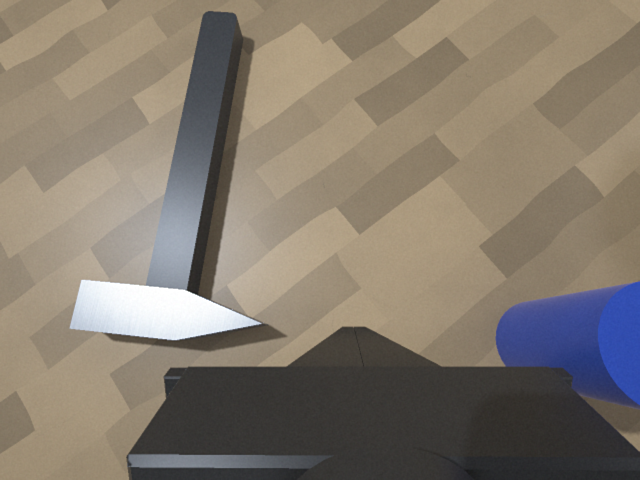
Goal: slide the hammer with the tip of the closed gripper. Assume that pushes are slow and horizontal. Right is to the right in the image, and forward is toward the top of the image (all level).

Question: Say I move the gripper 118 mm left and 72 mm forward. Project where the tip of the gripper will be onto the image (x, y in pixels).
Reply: (106, 179)

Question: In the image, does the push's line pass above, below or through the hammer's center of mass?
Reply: Above it

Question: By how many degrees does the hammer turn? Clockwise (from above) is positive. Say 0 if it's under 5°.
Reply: -46
